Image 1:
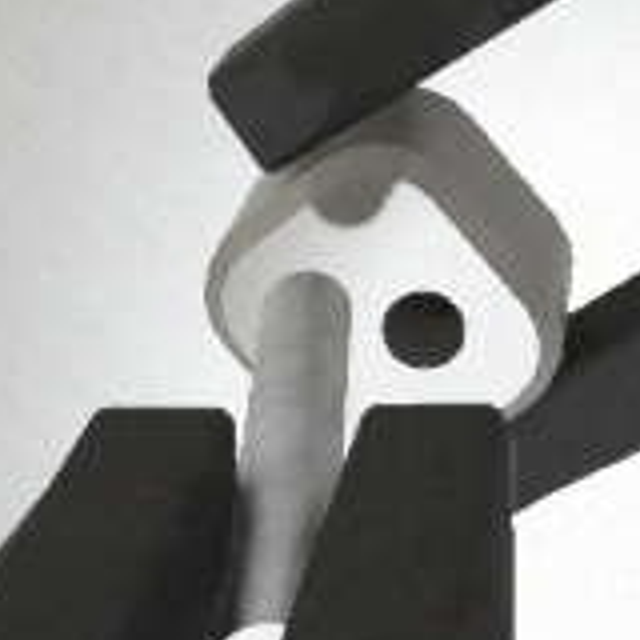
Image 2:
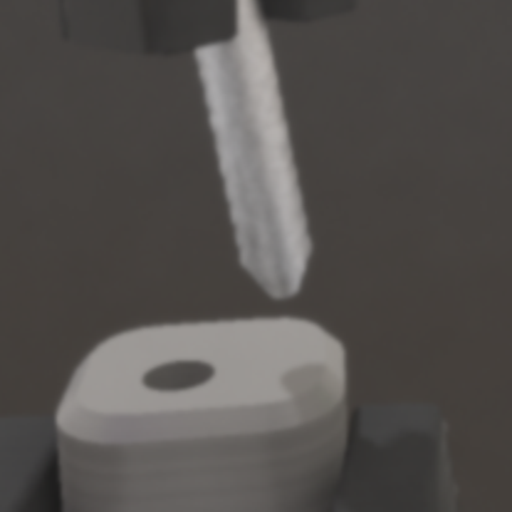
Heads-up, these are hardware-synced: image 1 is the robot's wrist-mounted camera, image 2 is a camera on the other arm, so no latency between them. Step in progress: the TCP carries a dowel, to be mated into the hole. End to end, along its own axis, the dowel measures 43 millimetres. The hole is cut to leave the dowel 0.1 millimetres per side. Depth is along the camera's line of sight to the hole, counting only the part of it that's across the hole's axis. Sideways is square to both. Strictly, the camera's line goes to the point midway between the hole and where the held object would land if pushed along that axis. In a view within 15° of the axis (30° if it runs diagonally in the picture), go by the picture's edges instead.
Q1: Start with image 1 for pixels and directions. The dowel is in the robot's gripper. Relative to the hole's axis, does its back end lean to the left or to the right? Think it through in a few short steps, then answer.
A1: Tip at (309, 284)
30 mm back along its center line: (284, 527)
If it were straight, that would be at (215, 493)
The difference has a component of 76.2 px to the right
At about 16.55 px/mm, that's 76.2 / 16.55 = 4.6 mm
Its back end leans asin(4.6 / 30) = 9° that way, so its tip points to the left
Final answer: Right

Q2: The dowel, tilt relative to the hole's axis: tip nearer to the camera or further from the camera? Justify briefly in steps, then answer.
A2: If it were straight, the dowel would be seen about 26° from end-on
It's seen about 29° from end-on
Its back end leans 29 - 26 = 3° further from the camera, so its tip points nearer to the camera
Final answer: Nearer

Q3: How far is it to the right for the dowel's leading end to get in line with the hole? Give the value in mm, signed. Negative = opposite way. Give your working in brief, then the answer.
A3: Tip at (309, 284), hole at (423, 330)
Gap along the axis ≈ 6.9 mm
Pushed straight in, it lands at (326, 247)
Its miss has a component of 120.3 px to the left
Scale that way ≈ 12.86 px/mm
Offset = 120.3 / 12.86 = 9.4 mm
Final answer: 9.4

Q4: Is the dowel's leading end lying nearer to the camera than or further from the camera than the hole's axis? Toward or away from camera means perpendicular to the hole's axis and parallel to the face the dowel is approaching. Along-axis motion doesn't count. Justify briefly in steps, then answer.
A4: Image 1: tip at (309, 284), hole at (423, 330)
Image 2: tip at (284, 292), hole at (178, 375)
Let g be the gap along the axis, d the offset away from image 1's camera, and s the offset to the right in image 1
s ≈ -9.4 mm
In image 1 it looks -0.9 mm out along the axis: 0.44 g + 0.89 d + 0.05 s = -0.9
In image 2 it looks 6.3 mm out along the axis: 0.91 g + 0.37 d - 0.16 s = 6.3
Solving: g = 6.8 mm, d = -3.9 mm
Final answer: Nearer
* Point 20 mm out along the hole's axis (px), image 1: (384, 458)
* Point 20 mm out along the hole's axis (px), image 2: (167, 169)
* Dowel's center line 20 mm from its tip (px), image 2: (242, 93)
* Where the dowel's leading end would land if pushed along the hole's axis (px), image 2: (287, 360)
